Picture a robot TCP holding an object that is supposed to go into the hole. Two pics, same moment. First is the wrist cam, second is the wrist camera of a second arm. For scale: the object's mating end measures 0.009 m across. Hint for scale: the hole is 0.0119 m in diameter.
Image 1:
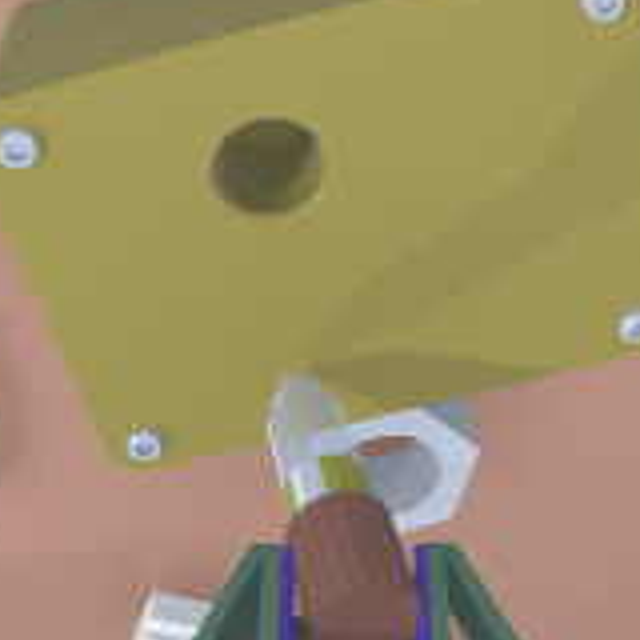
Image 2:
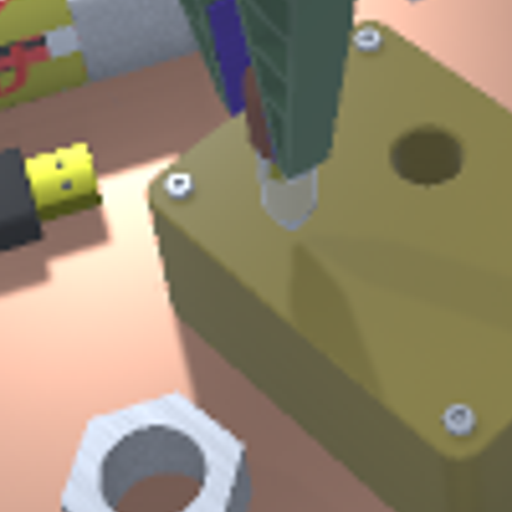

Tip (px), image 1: (292, 377)
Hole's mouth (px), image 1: (271, 171)
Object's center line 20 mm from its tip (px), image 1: (327, 492)
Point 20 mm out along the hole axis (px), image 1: (284, 273)
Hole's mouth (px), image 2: (428, 154)
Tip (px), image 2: (292, 225)
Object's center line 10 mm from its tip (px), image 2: (289, 190)
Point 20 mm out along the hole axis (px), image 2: (421, 73)
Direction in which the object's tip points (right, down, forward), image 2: [0.05, 0.70, 0.71]
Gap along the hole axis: 2 mm
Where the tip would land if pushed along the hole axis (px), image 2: (293, 234)
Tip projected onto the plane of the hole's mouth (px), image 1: (290, 364)

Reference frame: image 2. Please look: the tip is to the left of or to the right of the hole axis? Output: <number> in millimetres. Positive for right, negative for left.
-23

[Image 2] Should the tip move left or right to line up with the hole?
Right

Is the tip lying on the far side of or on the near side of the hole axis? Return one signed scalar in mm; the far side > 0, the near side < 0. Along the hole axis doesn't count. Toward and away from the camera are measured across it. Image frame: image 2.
-13

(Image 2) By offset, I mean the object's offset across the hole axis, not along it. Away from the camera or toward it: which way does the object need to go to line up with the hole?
away
